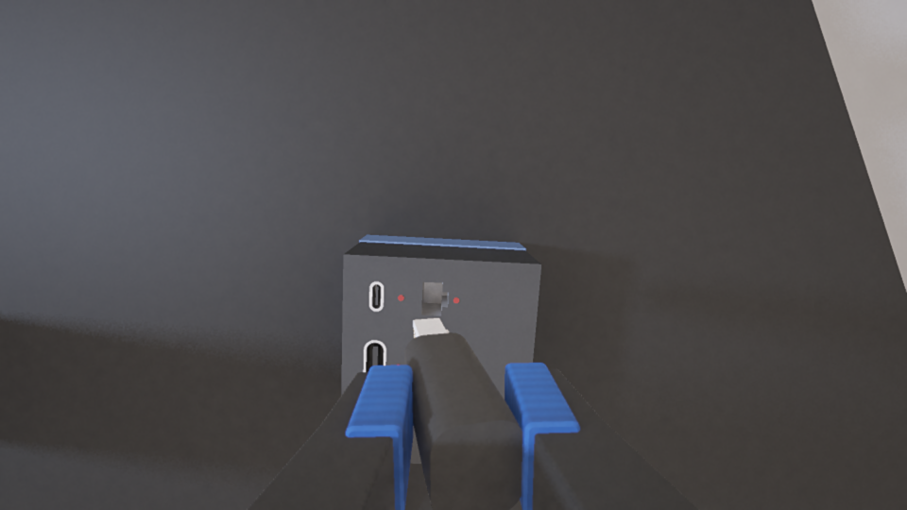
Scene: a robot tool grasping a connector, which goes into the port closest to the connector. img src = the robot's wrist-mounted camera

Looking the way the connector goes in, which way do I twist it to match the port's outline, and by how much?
Clockwise, 3°
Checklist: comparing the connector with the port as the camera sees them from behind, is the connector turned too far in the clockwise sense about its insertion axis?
No
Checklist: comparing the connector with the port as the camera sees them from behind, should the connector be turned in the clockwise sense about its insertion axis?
Yes
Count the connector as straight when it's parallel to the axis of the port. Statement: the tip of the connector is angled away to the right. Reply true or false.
false
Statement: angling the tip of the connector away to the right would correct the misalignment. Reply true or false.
true
